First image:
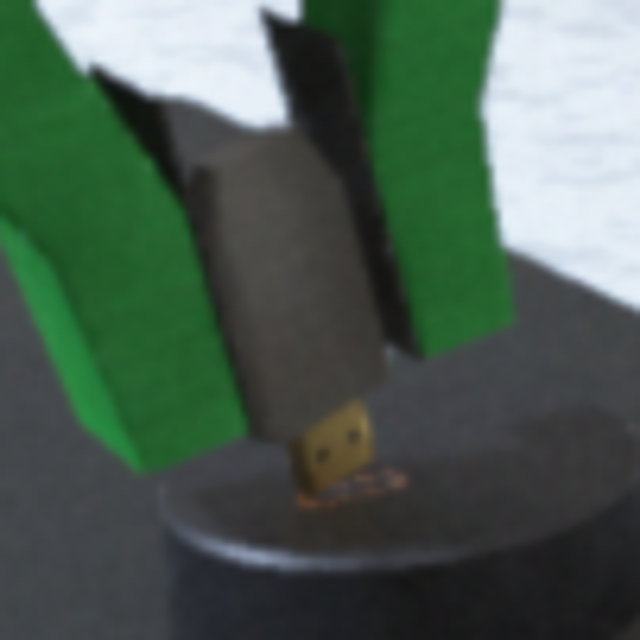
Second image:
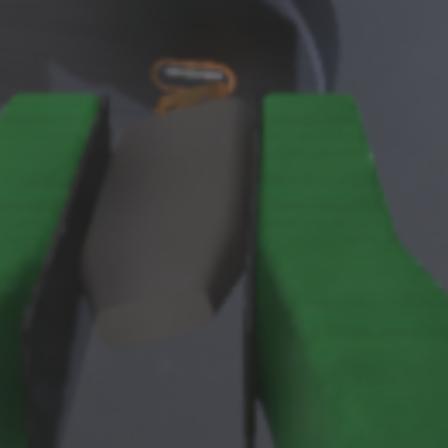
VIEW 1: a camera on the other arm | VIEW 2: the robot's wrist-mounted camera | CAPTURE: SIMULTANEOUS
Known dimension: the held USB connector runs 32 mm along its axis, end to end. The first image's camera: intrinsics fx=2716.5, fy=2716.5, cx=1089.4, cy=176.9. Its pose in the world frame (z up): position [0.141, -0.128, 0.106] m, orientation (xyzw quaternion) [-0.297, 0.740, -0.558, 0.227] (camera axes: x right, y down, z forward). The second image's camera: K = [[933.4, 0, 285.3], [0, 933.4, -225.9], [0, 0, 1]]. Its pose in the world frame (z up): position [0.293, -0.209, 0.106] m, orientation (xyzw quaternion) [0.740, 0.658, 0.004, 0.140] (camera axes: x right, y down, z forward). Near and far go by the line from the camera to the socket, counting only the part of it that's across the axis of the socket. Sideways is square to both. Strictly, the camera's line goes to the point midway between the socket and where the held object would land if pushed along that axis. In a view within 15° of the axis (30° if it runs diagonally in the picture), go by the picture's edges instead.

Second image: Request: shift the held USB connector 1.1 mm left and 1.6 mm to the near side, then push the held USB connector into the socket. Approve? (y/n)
No. Tilt the held USB connector's tail end 9 degrees left and 5 degrees to the far side, pivoting on its tip. Roll it 17 degrees clockwise, as seen from its tail end. Then make that move, and guide it straight in.
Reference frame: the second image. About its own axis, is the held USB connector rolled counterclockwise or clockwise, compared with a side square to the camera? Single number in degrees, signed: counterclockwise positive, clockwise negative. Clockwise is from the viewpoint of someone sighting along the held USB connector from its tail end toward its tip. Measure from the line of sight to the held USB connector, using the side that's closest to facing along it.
27
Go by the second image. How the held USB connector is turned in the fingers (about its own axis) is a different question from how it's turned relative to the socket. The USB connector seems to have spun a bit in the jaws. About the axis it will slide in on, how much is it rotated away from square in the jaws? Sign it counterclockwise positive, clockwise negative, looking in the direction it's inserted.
17°
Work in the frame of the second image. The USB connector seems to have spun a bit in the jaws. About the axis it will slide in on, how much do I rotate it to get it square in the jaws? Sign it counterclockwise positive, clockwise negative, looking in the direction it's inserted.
-17°
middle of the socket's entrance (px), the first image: x=350, y=489
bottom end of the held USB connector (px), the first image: x=338, y=475
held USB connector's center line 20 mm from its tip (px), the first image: x=281, y=273
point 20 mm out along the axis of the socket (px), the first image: x=332, y=275
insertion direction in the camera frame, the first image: [0.00, 0.96, 0.27]
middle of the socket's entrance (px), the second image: x=192, y=77
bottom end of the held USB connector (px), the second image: x=193, y=97
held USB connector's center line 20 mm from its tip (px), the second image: x=172, y=216
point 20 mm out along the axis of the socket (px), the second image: x=133, y=190
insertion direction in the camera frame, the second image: [0.18, -0.21, 0.96]
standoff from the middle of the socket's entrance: 0.8 mm
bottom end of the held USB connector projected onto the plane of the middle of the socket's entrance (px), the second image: x=195, y=93
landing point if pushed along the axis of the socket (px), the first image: x=338, y=484
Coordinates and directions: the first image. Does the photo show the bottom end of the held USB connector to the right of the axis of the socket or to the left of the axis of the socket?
left
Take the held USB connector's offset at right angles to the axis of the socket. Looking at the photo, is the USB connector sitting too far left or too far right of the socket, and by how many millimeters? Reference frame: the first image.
Too far left, 1.0 mm
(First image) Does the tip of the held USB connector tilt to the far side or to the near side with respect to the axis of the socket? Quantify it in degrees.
4 degrees to the far side
